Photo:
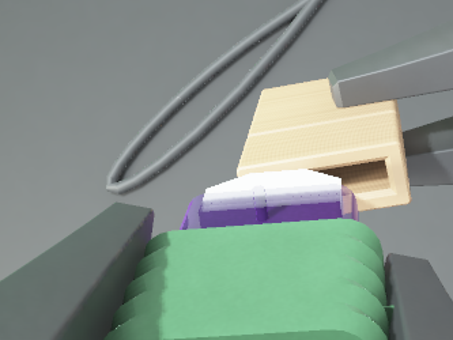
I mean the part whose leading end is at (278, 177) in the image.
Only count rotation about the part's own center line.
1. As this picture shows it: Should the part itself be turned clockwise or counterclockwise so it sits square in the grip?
clockwise

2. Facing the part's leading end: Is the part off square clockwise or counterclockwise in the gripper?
clockwise
